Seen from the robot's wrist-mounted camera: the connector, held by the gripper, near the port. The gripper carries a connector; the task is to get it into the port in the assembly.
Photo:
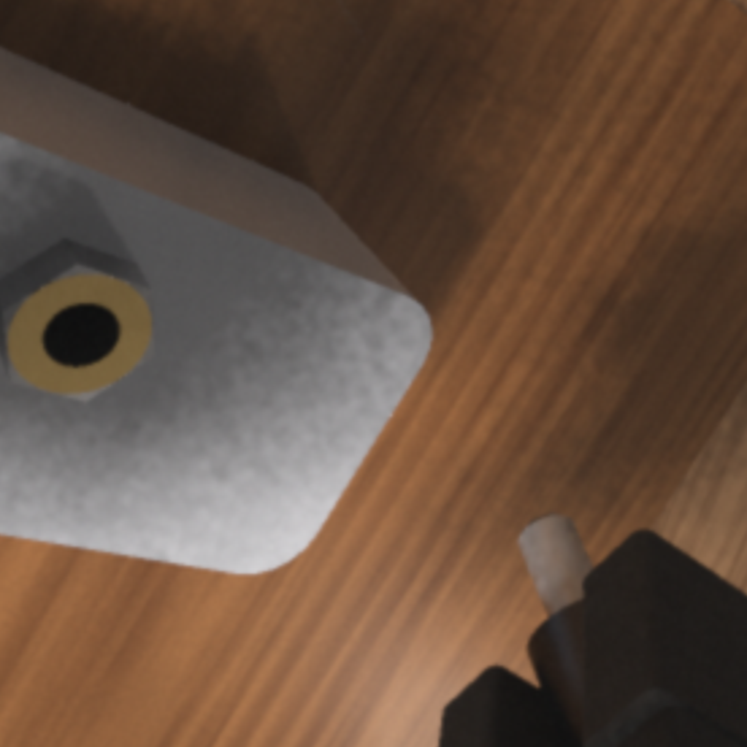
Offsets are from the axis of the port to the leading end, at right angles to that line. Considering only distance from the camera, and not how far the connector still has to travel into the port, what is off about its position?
It is too far from the camera
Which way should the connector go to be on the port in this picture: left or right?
left
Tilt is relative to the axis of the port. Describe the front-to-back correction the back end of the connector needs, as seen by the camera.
Leaning toward the camera
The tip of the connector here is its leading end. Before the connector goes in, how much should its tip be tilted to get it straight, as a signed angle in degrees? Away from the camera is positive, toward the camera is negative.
+9°
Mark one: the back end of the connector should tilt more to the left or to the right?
right
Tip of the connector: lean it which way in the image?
Left
